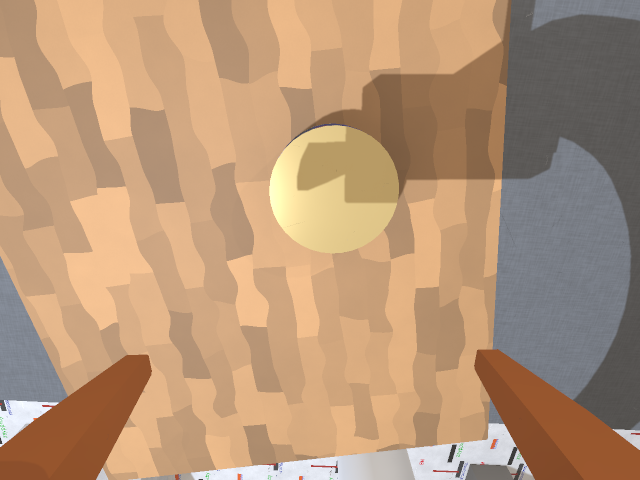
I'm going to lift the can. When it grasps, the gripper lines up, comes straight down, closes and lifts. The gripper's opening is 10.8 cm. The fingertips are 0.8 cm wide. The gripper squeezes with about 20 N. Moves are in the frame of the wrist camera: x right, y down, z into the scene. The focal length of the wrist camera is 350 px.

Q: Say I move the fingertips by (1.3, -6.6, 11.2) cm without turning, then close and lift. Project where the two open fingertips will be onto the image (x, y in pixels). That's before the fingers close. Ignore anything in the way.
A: (254, 201) and (419, 200)

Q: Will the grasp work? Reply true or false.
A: false

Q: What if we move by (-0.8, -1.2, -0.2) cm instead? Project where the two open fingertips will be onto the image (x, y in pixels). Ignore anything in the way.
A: (120, 328) and (453, 323)

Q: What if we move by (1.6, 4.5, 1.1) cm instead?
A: (208, 478) and (505, 471)
